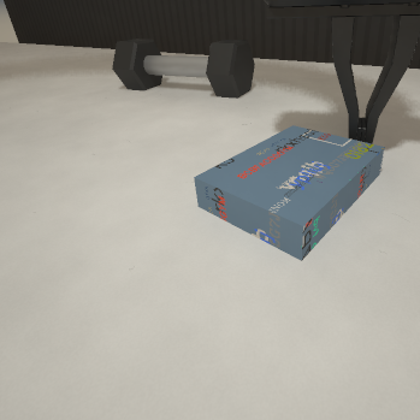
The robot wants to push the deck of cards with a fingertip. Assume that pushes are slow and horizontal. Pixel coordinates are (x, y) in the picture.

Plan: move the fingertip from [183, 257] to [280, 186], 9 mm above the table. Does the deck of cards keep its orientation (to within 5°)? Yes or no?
Yes
